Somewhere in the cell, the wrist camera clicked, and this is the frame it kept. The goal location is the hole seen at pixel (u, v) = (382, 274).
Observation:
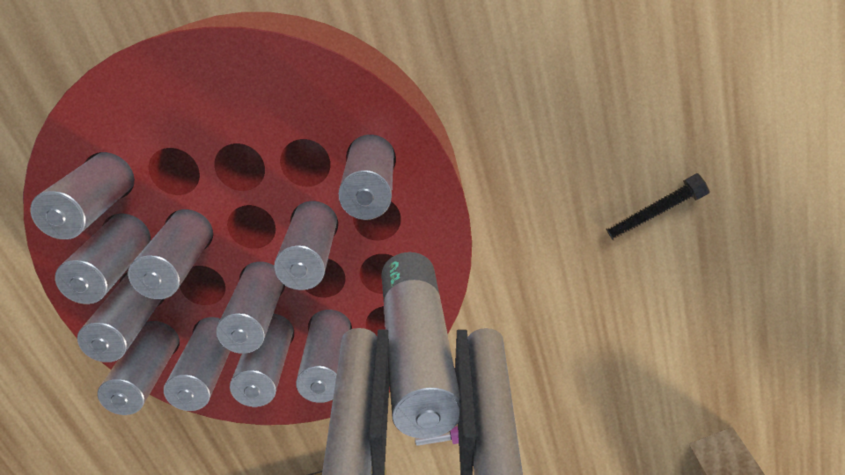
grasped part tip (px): (408, 273)
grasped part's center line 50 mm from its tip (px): (427, 415)
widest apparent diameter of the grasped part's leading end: 53 px
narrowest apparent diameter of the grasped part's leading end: 43 px
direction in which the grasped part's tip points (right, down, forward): [-0.10, -0.52, 0.85]
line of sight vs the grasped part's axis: 35°
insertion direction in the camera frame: [-0.02, -0.43, 0.90]
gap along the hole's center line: 42 mm
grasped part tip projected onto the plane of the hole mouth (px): (407, 212)
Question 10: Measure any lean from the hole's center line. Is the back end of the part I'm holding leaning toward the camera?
No.
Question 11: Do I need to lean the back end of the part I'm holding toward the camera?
Yes.
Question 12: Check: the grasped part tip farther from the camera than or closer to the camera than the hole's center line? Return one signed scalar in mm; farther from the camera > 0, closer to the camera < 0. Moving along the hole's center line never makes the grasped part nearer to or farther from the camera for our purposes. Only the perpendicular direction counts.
-24
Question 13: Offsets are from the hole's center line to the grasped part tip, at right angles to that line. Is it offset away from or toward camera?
Toward
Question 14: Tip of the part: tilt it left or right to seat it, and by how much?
Right by 5°
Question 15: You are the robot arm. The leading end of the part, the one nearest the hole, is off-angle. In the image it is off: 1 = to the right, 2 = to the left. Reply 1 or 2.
2
